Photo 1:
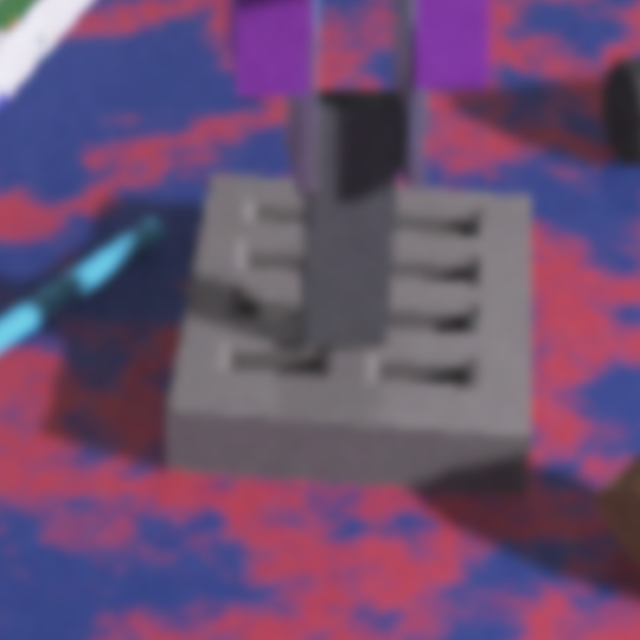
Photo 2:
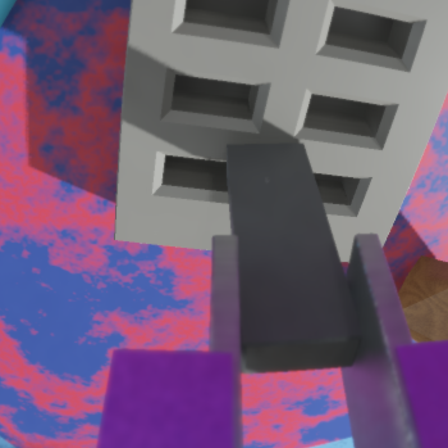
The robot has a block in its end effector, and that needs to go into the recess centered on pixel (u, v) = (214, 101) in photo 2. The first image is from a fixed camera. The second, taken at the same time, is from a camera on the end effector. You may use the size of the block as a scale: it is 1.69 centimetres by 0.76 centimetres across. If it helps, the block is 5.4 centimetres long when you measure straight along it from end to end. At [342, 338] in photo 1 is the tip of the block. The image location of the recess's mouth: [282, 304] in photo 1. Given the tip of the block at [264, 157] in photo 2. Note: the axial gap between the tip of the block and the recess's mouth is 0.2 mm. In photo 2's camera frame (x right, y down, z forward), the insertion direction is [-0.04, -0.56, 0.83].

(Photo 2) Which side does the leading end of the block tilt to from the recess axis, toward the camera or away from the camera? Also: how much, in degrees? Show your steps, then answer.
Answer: If it were straight, the block would be seen about 33° from end-on
It's seen about 33° from end-on
Its rear end leans 33 - 33 = 0°
=> 0 degrees
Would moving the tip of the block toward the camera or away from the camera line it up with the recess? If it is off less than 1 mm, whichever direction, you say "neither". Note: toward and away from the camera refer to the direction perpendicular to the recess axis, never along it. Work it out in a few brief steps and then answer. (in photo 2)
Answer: Photo 2: leading end at [264, 157], recess at [214, 101]
Photo 1: leading end at [342, 338], recess at [282, 304]
Let g be the gap along the axis, d the offset away from photo 2's camera, and s the offset to the right in photo 2
s ≈ 9.1 mm
In photo 2 it looks 12.7 mm out along the axis: 0.45 g + 0.89 d - 0.08 s = 12.7
In photo 1 it looks -6.2 mm out along the axis: 0.86 g - 0.5 d + 0.13 s = -6.2
Solving: g = 0.1 mm, d = 15.0 mm
=> toward
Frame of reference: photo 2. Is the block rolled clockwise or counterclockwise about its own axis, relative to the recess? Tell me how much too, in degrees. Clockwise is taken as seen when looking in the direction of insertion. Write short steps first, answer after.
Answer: Across its leading end, its midline runs from [228, 158] to [299, 156]
Matched to the recess, that would run from [229, 152] to [298, 161]
So it's rolled about 10° counterclockwise
=> counterclockwise, 10 degrees
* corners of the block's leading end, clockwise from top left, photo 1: [301, 330], [380, 329], [384, 346], [304, 347]
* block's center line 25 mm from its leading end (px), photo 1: [349, 228]
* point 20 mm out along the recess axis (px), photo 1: [285, 218]
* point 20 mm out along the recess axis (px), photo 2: [217, 153]
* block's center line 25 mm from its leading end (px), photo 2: [278, 230]
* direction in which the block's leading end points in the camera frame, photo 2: [-0.04, -0.55, 0.84]
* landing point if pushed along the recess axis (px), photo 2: [264, 156]
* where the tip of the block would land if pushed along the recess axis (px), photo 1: [342, 339]
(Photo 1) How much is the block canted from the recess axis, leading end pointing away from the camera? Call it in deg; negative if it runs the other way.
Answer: -1
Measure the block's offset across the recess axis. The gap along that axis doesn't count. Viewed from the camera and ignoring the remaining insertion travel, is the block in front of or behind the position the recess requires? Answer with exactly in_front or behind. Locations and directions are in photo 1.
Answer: in_front
